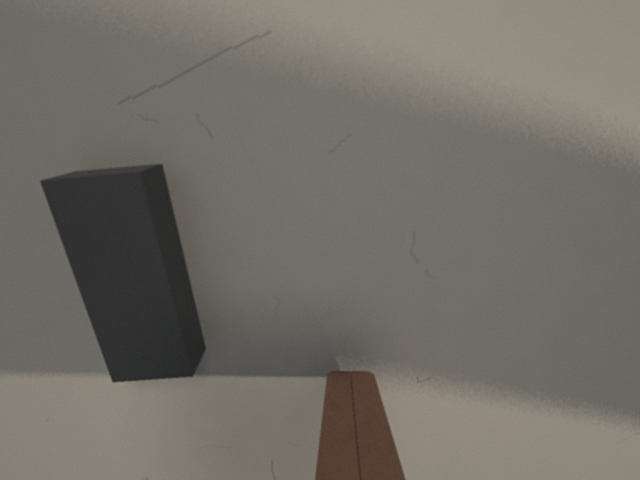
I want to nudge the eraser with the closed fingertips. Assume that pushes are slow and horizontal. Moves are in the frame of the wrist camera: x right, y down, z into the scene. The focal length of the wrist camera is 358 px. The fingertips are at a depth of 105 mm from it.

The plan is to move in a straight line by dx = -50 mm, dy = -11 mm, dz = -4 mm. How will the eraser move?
It slides, and turns clockwise by about 20° (seen from above).
